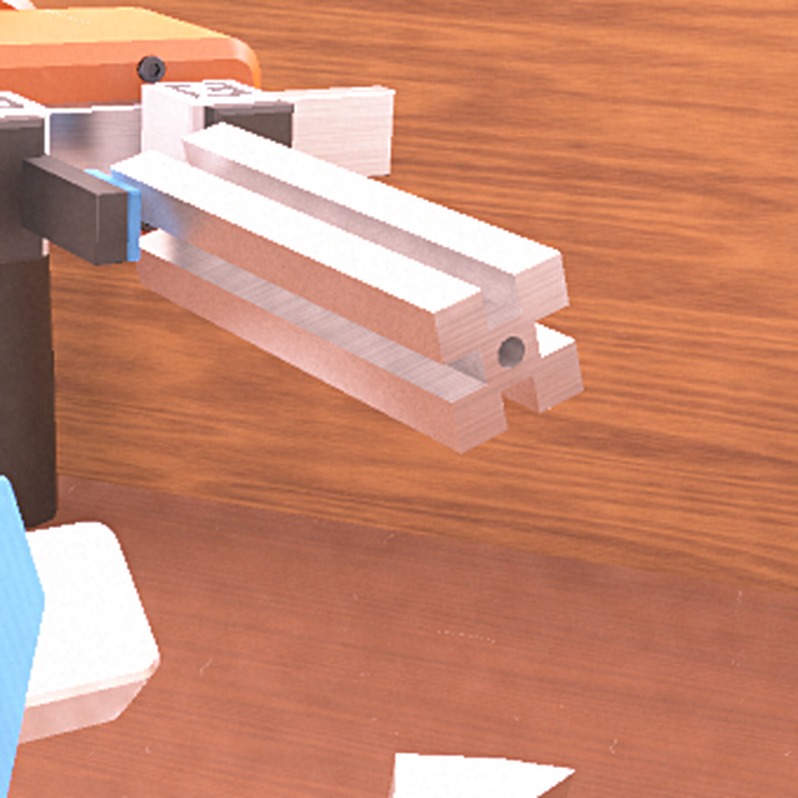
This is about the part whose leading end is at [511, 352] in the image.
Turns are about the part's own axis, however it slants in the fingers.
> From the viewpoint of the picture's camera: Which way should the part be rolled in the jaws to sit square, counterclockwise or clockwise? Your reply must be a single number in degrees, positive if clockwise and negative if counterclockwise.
17

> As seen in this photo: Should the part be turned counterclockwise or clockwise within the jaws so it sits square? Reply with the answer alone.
clockwise

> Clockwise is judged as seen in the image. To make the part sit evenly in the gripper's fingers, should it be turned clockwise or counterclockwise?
clockwise
